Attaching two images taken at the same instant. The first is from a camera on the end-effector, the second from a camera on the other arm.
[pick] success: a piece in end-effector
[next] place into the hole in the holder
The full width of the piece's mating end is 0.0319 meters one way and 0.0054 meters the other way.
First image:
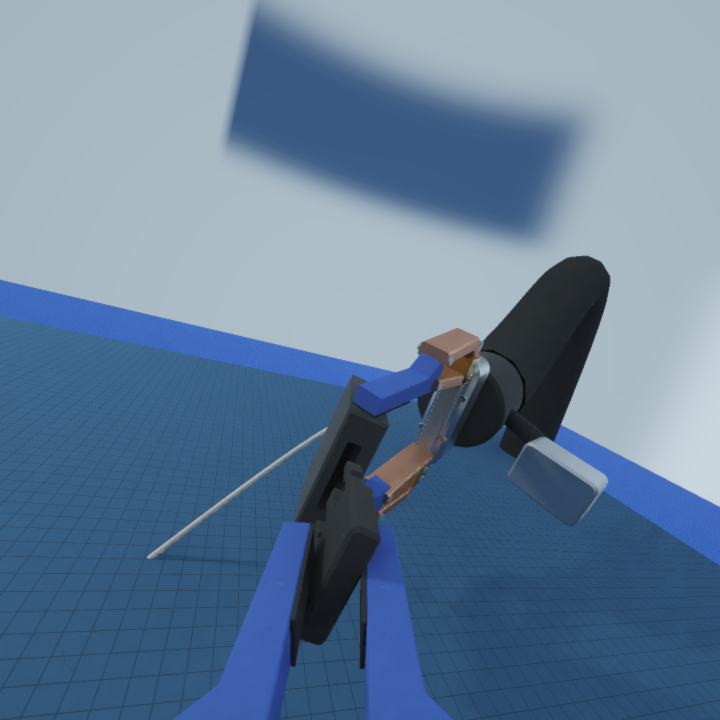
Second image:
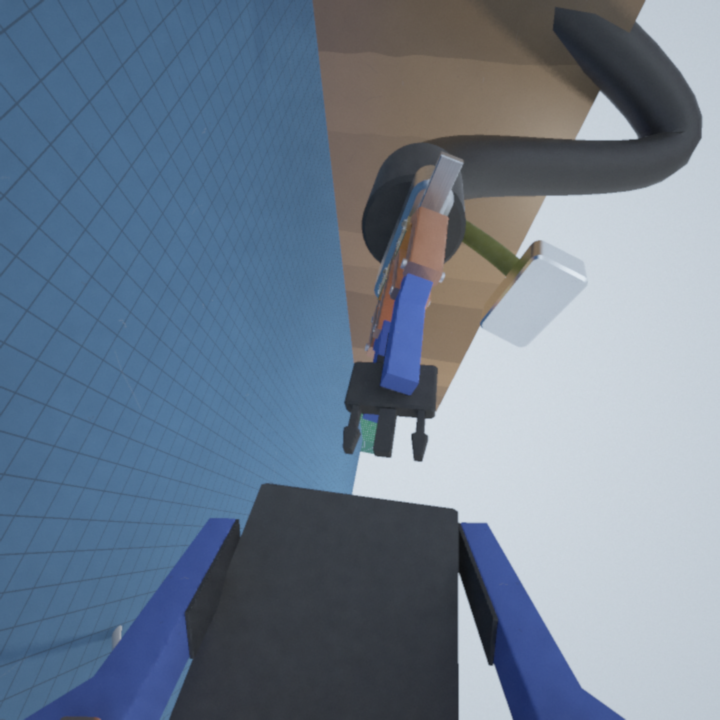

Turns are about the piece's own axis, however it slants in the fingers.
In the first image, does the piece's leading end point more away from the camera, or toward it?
away
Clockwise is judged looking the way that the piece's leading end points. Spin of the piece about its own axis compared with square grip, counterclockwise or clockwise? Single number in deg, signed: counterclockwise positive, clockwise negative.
-24
